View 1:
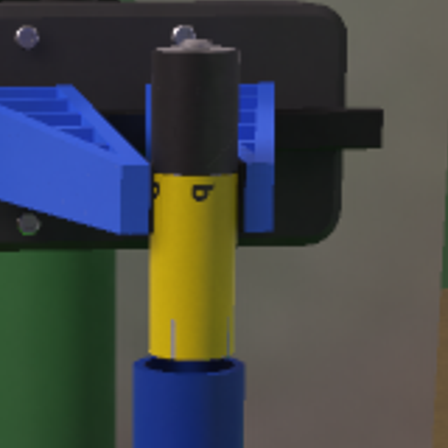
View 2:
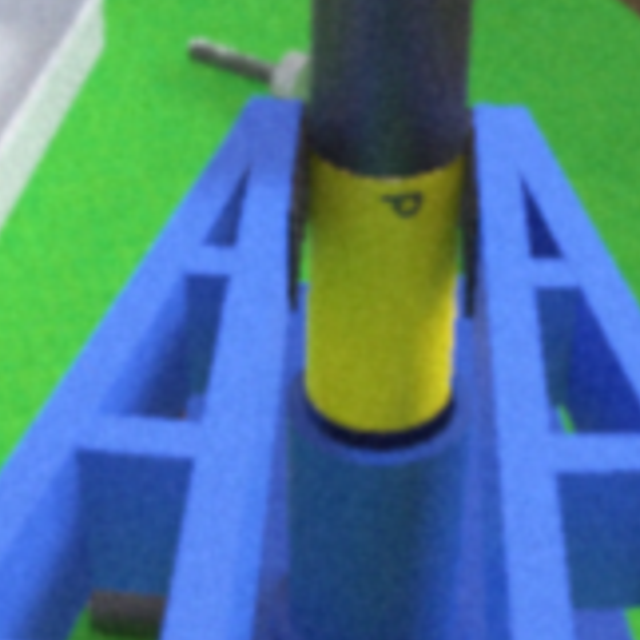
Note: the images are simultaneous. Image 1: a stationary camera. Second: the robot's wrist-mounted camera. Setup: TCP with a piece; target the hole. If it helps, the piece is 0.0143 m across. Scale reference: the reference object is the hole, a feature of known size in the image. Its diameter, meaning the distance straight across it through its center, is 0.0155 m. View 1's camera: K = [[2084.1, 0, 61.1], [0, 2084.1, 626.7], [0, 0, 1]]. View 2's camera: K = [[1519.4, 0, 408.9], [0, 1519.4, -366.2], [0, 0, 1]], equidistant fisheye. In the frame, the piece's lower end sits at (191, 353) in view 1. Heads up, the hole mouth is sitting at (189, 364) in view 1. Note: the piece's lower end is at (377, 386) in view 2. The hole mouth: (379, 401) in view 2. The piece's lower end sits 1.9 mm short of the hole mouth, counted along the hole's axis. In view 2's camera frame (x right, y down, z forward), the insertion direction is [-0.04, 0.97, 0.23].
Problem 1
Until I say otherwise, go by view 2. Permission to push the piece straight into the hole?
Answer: Yes. It's lined up and straight, so push it straight in.
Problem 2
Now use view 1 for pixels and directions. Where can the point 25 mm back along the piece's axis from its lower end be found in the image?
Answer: (193, 204)
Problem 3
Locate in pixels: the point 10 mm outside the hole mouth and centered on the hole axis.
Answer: (190, 305)
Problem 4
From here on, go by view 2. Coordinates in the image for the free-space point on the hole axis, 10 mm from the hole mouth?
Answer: (382, 327)
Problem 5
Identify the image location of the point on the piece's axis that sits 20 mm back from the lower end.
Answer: (383, 230)
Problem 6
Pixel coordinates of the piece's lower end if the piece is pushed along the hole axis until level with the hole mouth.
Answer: (377, 399)
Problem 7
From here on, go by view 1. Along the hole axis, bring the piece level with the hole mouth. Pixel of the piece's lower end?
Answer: (190, 364)
